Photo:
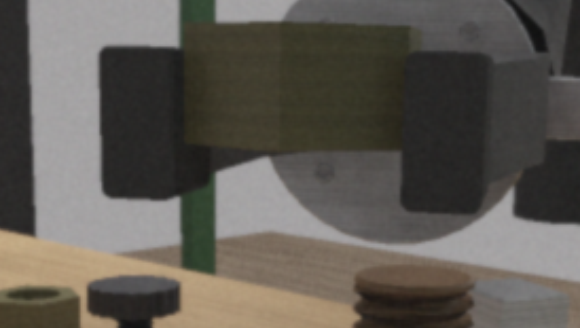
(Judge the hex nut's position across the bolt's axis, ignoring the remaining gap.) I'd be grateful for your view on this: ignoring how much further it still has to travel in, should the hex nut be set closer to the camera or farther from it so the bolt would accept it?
farther
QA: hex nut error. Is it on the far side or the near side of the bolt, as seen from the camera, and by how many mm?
Near side, 6.5 mm
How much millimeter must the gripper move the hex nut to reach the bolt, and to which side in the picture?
17.3 mm to the right
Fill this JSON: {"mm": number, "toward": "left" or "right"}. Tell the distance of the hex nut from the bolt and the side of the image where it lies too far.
{"mm": 17.3, "toward": "left"}
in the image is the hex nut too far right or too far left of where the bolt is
too far left
